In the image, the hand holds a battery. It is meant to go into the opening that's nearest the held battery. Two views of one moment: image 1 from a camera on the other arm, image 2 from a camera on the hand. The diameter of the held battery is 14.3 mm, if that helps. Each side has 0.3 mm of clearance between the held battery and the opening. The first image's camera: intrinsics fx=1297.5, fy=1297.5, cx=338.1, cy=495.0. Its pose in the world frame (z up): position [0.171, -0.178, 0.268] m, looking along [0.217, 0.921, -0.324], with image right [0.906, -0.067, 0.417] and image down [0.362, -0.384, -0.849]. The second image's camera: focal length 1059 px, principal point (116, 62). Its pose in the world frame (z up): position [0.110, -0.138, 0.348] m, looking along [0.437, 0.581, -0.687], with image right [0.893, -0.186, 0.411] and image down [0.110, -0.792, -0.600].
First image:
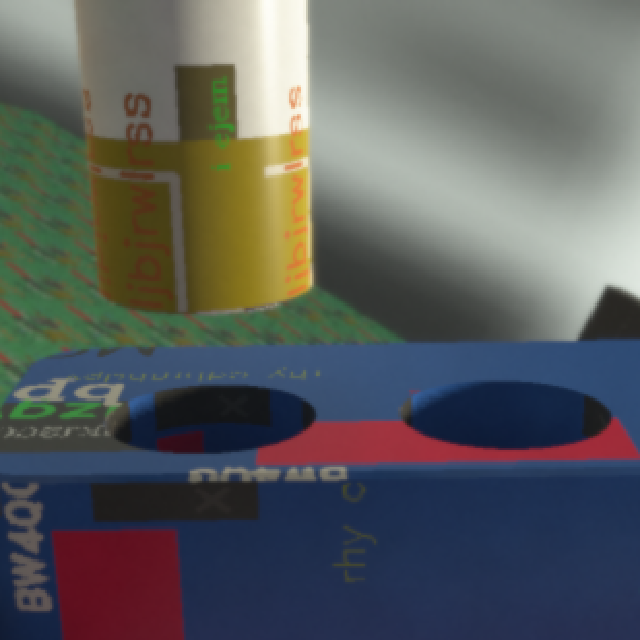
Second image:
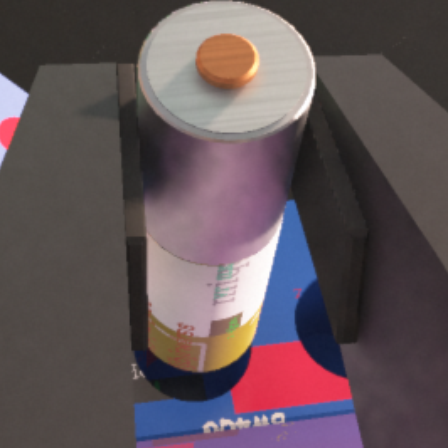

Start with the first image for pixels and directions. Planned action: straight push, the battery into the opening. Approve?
Yes. It's lined up and straight, so push it straight in.
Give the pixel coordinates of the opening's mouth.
(211, 416)
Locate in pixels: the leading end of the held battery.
(206, 291)
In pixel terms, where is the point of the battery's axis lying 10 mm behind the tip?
(198, 139)
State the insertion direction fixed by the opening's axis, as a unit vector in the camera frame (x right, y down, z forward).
[0.01, 0.92, 0.39]
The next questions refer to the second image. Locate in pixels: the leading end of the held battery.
(196, 314)
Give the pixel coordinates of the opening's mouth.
(192, 343)
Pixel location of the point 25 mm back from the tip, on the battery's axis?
(208, 213)
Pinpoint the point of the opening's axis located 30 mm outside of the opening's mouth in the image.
(205, 234)
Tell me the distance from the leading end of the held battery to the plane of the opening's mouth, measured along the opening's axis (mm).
9.0
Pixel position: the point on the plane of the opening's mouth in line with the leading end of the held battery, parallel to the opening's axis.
(193, 342)
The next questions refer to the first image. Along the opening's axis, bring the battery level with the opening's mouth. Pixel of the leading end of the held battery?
(212, 416)
